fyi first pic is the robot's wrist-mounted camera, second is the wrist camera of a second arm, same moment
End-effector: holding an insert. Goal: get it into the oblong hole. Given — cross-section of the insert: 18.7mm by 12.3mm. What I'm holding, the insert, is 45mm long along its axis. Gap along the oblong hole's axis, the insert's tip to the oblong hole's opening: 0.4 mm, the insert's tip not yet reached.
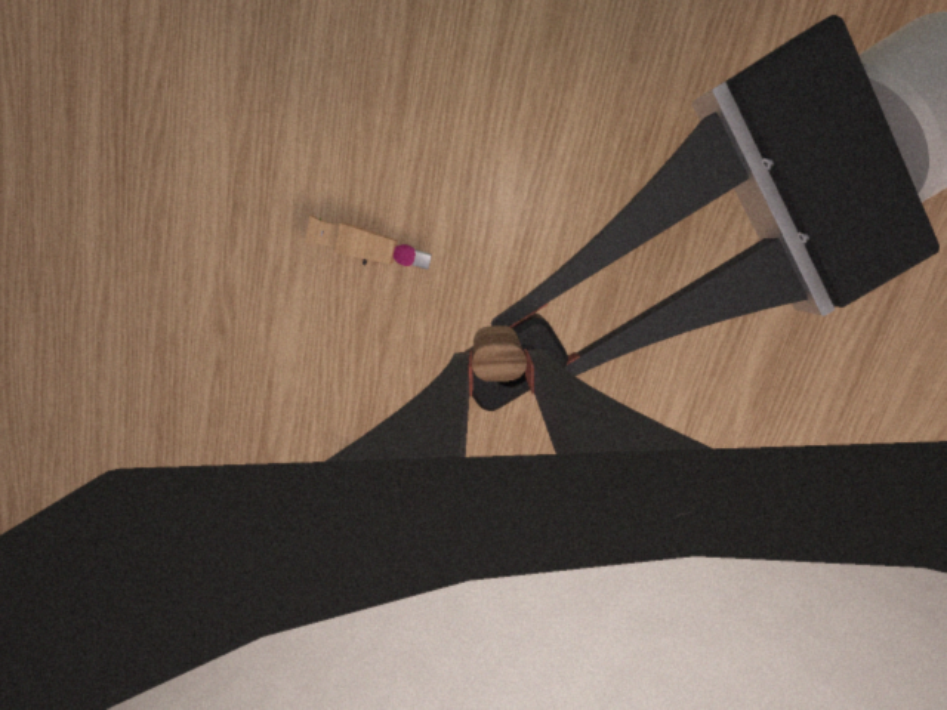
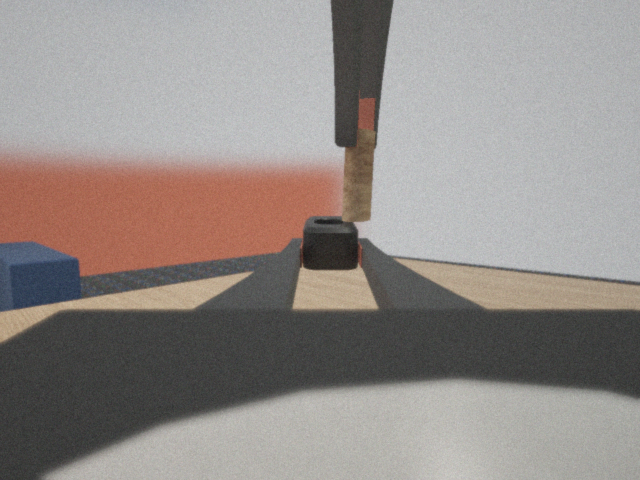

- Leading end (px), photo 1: x=495, y=340
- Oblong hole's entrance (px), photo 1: x=516, y=366
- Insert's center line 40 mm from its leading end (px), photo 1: x=498, y=360
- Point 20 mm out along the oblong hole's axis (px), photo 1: x=521, y=378
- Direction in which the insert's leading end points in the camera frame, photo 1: [0.01, -0.20, 0.98]
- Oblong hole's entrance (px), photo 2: x=329, y=221
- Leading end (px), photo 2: x=356, y=220
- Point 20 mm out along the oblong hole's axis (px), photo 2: x=329, y=182
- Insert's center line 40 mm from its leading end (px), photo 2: x=360, y=141
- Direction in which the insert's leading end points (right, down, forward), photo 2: [-0.03, 0.98, 0.18]
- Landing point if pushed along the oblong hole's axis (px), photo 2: x=356, y=220
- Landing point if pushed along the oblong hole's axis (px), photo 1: x=495, y=340

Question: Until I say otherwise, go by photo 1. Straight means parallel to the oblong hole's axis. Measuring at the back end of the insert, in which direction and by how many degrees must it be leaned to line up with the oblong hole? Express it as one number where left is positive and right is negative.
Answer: -2°

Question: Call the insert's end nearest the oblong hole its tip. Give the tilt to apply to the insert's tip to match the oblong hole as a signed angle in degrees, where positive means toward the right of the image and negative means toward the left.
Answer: -2°

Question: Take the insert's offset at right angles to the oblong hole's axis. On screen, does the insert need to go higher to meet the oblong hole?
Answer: No

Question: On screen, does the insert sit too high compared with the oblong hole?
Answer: Yes

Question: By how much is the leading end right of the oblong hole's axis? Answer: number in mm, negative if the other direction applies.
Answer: -9.1

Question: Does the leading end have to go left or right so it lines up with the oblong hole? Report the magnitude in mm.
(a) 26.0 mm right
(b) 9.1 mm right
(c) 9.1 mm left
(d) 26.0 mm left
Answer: b

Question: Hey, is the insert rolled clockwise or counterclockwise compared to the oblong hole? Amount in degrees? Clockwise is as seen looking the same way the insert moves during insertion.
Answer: Clockwise, 30°

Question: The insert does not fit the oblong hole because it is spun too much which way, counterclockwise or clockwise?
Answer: clockwise

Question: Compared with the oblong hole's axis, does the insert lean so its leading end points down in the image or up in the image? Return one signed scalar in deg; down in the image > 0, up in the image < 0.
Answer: +1

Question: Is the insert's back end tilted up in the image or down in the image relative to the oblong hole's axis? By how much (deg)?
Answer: Up, 1°
